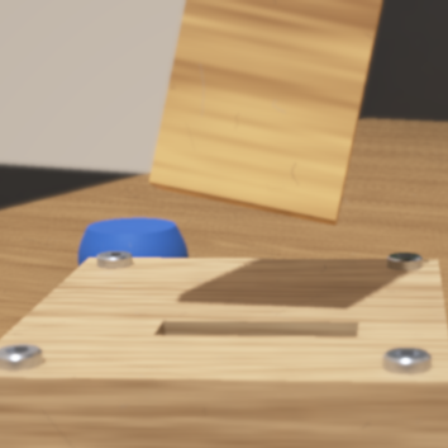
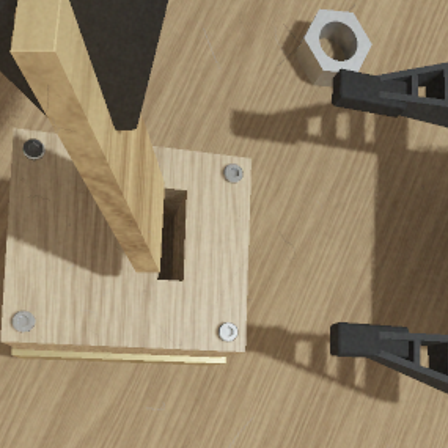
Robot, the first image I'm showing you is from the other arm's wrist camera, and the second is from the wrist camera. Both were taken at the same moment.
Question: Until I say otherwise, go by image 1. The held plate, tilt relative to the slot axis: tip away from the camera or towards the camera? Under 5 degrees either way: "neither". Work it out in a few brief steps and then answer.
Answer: If it were straight, the held plate would be seen about 80° from end-on
It's seen about 95° from end-on
Its tail end leans 95 - 80 = 15° away from the camera, so its tip points towards the camera
Answer: Towards

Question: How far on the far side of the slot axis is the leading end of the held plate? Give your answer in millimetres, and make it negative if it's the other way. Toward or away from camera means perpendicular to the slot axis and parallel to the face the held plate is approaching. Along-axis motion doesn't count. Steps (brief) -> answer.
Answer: Image 1: tip at (244,205), slot at (257,328)
Image 2: tip at (150,227), slot at (172,234)
Let g be the gap along the axis, d the offset away from image 1's camera, and s the offset to the right in image 1
s ≈ -1.4 mm
In image 1 it looks 16.6 mm out along the axis: 0.96 g + 0.26 d = 16.6
In image 2 it looks -5.7 mm across the axis (right is positive): -0.87 d - 0.5 s = -5.7
Solving: g = 15.3 mm, d = 7.4 mm
Answer: 7.4

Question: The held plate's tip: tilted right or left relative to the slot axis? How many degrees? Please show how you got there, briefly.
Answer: Tip at (244,205)
20 mm back along its center line: (274,57)
If it were straight, that would be at (240,51)
The difference has a component of 34.3 px right
At about 7.6 px/mm, that's 34.3 / 7.6 = 4.5 mm
Its tail end leans asin(4.5 / 20) = 13° that way, so its tip points left
Answer: Left, 13 degrees

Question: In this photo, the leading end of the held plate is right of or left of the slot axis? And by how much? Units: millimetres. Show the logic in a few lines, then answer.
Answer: Tip at (244,205), slot at (257,328)
Gap along the axis ≈ 15.2 mm
Pushed straight in, it lands at (246,314)
Its miss has a component of 10.7 px left
Scale that way ≈ 7.43 px/mm
Offset = 10.7 / 7.43 = 1.4 mm
Answer: Left, 1.4 mm
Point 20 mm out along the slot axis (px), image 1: (254,177)
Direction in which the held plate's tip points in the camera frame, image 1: [-0.20, 0.98, 0.02]
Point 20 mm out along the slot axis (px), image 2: (181,216)
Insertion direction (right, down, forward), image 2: [-0.27, 0.07, 0.96]
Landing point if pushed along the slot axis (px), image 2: (146,240)
